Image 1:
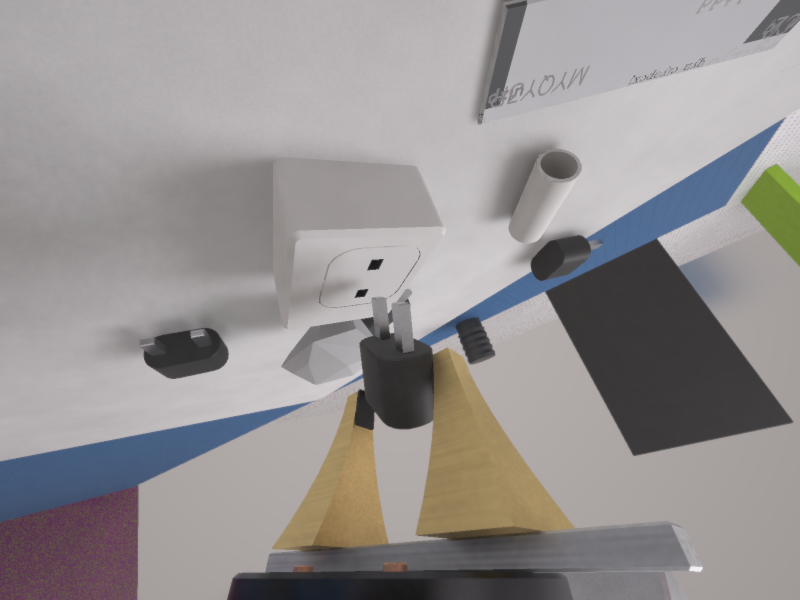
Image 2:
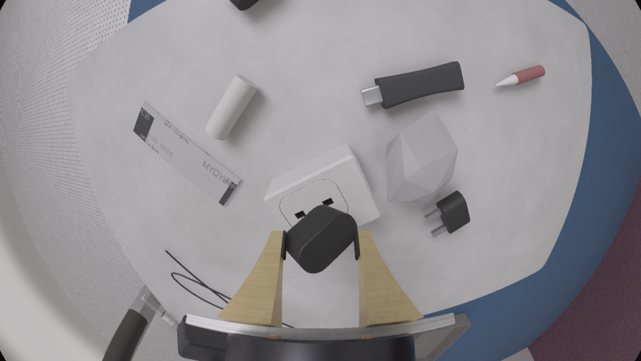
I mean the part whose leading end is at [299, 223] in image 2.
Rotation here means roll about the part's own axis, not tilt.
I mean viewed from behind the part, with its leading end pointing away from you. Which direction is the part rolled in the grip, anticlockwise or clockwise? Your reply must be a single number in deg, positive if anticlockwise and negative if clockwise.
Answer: 36
